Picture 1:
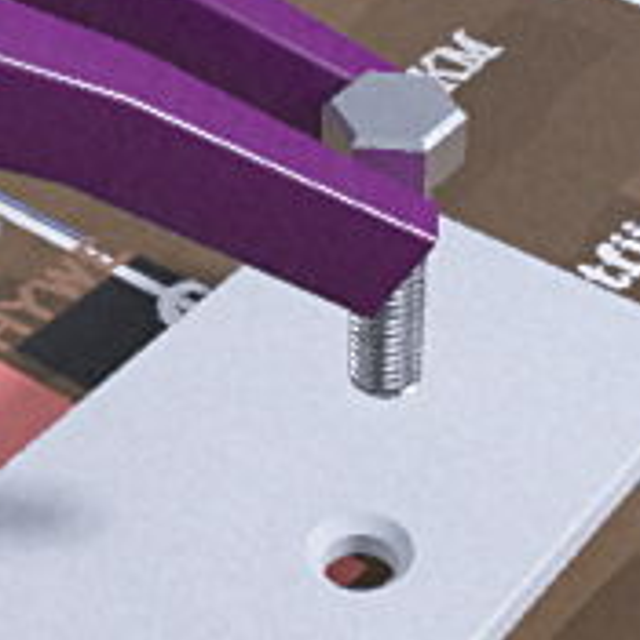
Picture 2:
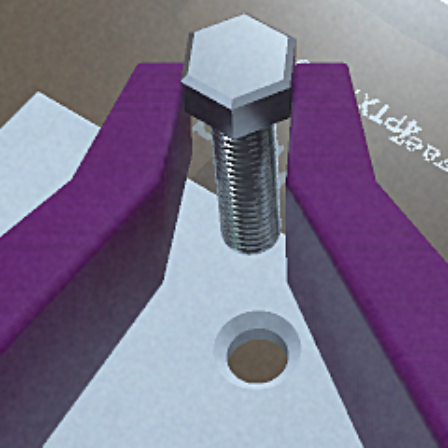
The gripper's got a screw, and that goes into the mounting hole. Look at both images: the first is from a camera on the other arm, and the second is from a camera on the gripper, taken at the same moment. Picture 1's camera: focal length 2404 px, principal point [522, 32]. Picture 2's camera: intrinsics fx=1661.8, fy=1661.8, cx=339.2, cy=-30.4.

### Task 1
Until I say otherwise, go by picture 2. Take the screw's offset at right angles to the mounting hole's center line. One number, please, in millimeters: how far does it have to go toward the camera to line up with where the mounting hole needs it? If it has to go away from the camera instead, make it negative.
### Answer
+1.6 mm
